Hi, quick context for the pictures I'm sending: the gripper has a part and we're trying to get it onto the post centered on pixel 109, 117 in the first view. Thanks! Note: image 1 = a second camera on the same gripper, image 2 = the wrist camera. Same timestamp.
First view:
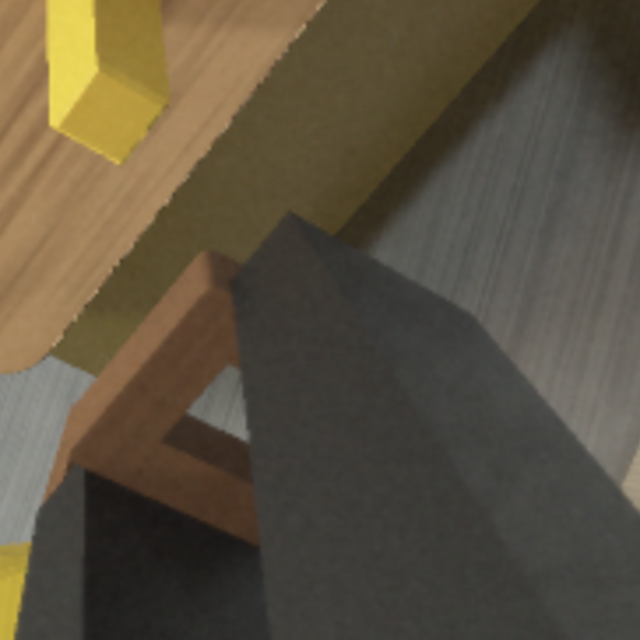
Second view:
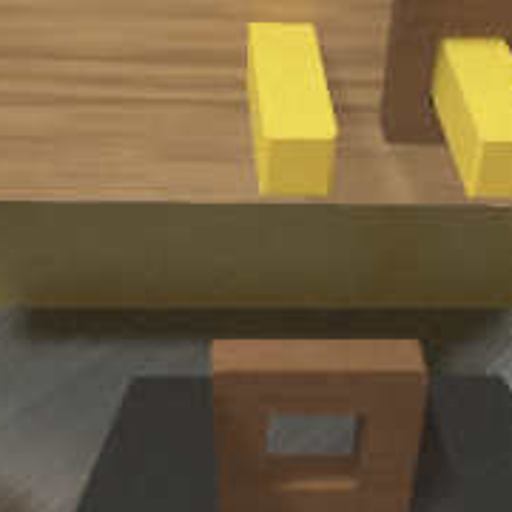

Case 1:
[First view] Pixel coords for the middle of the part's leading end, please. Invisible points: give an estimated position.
x=236, y=384
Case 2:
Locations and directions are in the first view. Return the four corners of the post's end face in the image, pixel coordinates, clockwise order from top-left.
x=98, y=70, x=162, y=107, x=120, y=162, x=57, y=127
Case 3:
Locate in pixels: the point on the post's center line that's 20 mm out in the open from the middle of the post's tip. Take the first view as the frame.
x=119, y=273
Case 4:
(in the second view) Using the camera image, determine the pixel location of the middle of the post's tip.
x=298, y=166
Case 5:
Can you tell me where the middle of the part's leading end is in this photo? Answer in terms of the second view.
x=309, y=419
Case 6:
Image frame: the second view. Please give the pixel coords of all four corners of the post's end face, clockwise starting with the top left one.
x=269, y=138, x=331, y=139, x=326, y=194, x=266, y=193
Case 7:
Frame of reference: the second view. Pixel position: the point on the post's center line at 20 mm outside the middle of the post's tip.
x=319, y=289
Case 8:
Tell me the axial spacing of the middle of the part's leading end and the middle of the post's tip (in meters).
0.0250 m
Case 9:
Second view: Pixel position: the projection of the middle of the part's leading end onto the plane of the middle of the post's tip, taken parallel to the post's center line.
x=286, y=254
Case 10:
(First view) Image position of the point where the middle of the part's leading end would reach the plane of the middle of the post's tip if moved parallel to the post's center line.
x=207, y=180
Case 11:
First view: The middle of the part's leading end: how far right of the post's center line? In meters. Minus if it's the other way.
0.0069
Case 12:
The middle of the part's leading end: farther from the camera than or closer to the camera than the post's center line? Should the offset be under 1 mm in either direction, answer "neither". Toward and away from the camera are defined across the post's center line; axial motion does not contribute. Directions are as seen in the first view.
farther
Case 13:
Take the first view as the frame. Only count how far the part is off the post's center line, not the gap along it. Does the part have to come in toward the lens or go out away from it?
in
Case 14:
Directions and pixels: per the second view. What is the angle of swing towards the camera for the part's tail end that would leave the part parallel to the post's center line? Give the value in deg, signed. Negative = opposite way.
0
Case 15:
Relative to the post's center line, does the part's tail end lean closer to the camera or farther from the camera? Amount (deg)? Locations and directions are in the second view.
0°
